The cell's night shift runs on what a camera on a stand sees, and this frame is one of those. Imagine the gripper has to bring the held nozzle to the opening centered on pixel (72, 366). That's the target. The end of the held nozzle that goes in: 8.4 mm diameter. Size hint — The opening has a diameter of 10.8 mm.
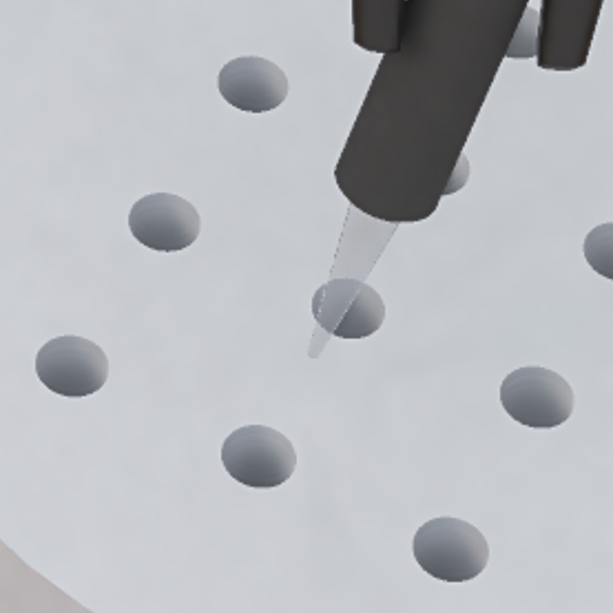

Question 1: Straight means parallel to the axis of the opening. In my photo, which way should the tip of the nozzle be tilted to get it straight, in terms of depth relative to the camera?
Away from the camera
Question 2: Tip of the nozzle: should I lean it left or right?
Right.
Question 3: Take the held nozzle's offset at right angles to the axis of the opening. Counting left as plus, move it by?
33.2 mm
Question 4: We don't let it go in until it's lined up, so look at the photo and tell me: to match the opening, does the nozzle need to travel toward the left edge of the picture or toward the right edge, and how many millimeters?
Toward the left edge, 33.2 mm
